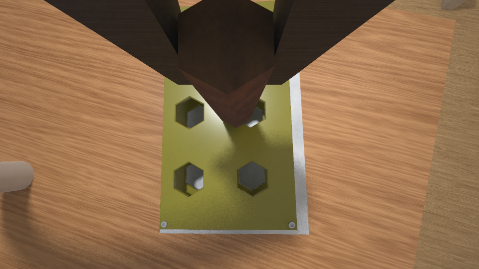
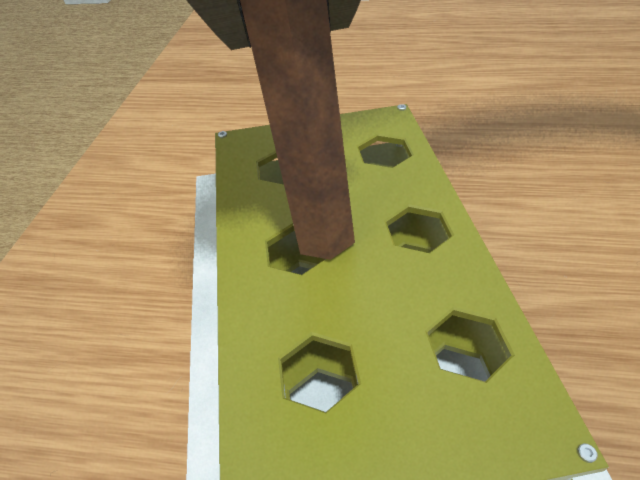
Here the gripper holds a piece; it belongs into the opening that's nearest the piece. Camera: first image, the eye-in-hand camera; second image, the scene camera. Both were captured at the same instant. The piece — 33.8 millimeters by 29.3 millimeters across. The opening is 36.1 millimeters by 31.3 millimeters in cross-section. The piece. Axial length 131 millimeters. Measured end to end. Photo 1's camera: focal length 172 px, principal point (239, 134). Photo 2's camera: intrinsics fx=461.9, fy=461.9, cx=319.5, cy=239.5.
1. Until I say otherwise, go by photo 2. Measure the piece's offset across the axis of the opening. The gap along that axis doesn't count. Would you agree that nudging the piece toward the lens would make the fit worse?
No
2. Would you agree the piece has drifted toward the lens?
No
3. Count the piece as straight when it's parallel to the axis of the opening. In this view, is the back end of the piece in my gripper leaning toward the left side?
Yes
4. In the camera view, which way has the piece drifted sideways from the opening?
To the right
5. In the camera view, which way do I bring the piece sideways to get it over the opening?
To the left
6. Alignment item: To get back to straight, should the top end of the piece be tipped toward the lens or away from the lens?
The top end should be tipped 4° toward the lens.
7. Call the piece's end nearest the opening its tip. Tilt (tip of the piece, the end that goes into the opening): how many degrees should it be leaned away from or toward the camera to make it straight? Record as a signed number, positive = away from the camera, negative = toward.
4°
